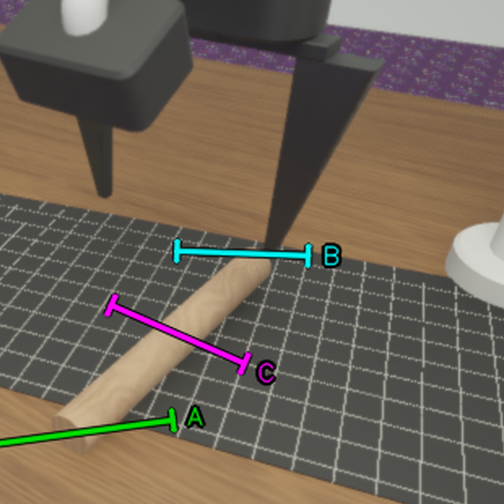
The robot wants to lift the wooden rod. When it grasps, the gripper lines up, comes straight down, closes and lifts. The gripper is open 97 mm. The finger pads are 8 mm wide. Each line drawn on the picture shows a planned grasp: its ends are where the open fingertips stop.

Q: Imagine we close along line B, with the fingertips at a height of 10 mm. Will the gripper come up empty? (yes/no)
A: yes
